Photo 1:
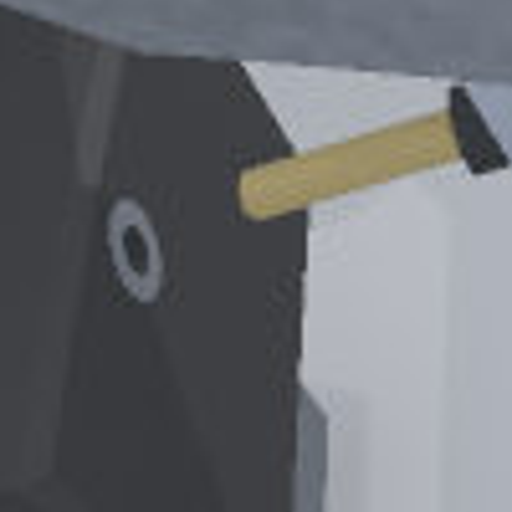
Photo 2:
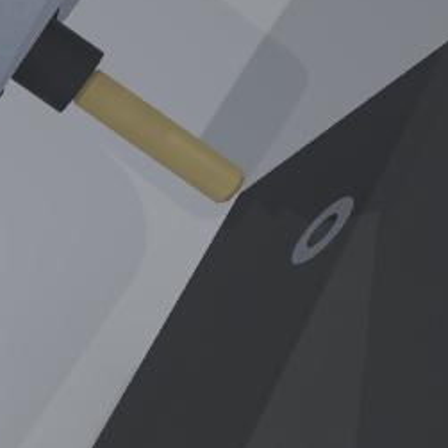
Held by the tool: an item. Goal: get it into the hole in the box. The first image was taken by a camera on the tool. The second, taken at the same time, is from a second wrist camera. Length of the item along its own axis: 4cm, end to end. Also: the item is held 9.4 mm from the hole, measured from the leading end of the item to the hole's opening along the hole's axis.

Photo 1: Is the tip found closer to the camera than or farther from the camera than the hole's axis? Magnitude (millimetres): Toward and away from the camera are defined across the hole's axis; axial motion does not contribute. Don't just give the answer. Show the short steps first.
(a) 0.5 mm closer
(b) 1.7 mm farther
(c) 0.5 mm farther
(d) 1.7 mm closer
Photo 1: tip at [244, 198], hole at [136, 250]
Photo 2: tip at [234, 190], hole at [322, 230]
Let g be the gap along the axis, d the offset away from photo 1's camera, and s the offset downward in photo 1
s ≈ -1.8 mm
In photo 1 it looks 9.1 mm out along the axis: 0.9 g + 0.44 d = 9.1
In photo 2 it looks 1.8 mm across the axis (down is positive): 1.0 d - 0.08 s = 1.8
Solving: g = 9.3 mm, d = 1.7 mm
=> b

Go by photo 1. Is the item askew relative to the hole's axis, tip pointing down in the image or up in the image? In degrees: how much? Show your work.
Tip at [244, 198]
10 mm back along its center line: [363, 161]
If it were straight, that would be at [365, 167]
The difference has a component of 6.8 px up in the image
At about 13.22 px/mm, that's 6.8 / 13.22 = 0.5 mm
Its tail end leans asin(0.5 / 10) = 3° that way, so its tip points down in the image
=> Down, 3°

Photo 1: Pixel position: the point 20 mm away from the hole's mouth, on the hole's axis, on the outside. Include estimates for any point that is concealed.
[372, 190]

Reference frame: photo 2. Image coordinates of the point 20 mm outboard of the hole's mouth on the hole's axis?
[155, 108]

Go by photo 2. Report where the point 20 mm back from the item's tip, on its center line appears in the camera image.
[64, 71]

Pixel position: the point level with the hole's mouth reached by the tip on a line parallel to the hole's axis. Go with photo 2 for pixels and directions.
[313, 248]

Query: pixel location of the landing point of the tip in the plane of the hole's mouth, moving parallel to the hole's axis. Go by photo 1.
[139, 226]
